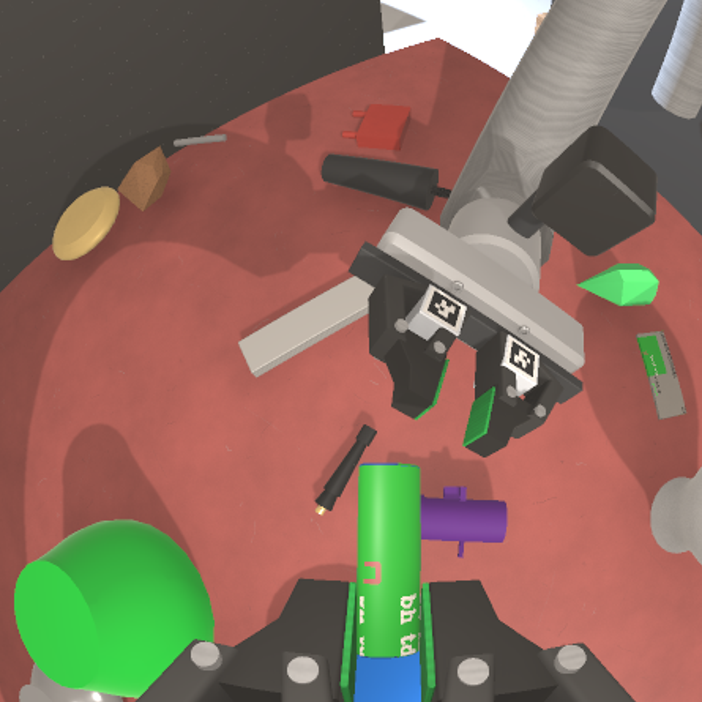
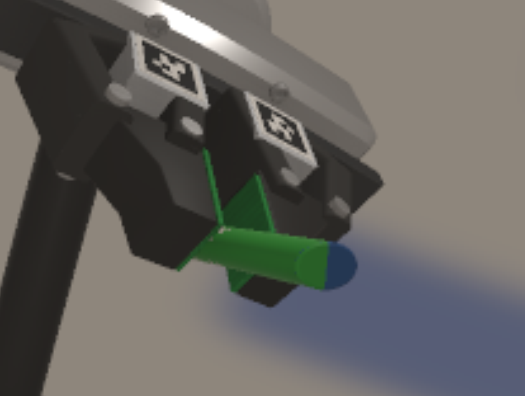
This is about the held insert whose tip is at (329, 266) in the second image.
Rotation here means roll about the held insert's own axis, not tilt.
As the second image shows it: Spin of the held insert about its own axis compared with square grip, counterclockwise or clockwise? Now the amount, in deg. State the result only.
Counterclockwise, 17.6°
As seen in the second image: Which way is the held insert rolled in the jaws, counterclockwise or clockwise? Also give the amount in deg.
Counterclockwise, 17.6°
